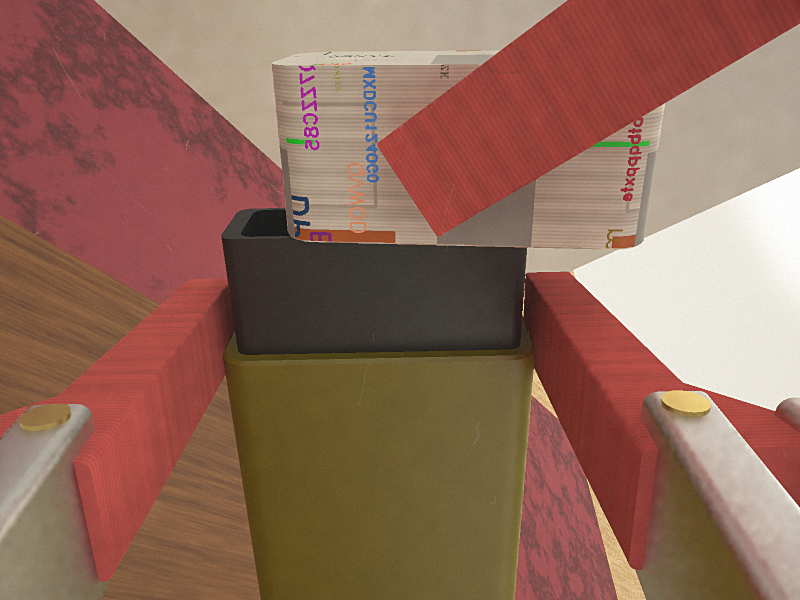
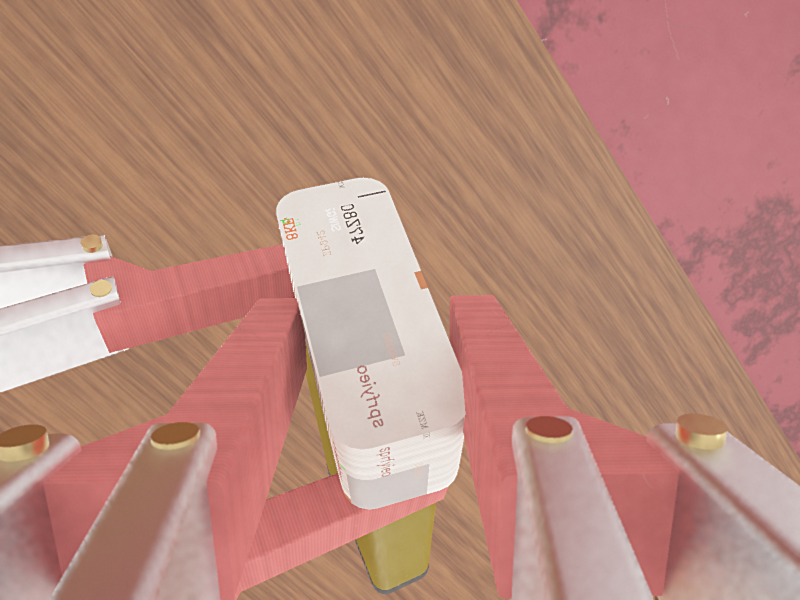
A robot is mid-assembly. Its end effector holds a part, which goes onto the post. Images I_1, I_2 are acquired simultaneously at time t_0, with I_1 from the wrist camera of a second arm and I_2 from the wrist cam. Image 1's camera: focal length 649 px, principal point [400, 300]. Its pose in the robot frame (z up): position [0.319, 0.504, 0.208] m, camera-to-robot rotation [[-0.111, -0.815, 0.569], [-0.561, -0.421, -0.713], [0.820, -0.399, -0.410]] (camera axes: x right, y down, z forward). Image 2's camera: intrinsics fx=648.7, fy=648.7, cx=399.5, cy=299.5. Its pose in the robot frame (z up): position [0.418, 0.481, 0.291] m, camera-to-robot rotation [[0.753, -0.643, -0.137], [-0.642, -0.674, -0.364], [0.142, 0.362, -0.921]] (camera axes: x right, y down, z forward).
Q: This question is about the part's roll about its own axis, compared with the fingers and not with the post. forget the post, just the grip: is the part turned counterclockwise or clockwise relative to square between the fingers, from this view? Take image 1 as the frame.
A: counterclockwise
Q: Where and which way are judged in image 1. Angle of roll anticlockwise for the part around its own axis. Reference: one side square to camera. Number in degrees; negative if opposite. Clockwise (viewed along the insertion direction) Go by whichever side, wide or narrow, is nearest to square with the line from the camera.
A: -1.4
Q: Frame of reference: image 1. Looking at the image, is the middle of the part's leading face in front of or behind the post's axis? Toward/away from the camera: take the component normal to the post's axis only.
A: in front
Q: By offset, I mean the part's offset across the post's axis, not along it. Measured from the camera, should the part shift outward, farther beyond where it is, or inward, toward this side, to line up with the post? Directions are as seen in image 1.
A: Outward
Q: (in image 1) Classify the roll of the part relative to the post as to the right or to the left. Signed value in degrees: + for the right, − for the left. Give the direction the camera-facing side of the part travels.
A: -7.4
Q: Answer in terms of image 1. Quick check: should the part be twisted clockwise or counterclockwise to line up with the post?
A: counterclockwise
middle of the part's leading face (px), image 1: [461, 223]
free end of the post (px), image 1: [375, 220]
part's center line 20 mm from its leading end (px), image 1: [465, 92]
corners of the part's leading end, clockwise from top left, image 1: [313, 200], [622, 206], [650, 251], [280, 241]
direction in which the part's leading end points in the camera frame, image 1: [0.02, 0.90, 0.43]
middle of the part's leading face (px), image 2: [369, 370]
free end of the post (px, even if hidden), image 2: [356, 313]
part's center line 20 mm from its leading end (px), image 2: [364, 310]
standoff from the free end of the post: 0.2 mm
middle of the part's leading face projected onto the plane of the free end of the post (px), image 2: [369, 370]
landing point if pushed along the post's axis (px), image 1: [461, 223]
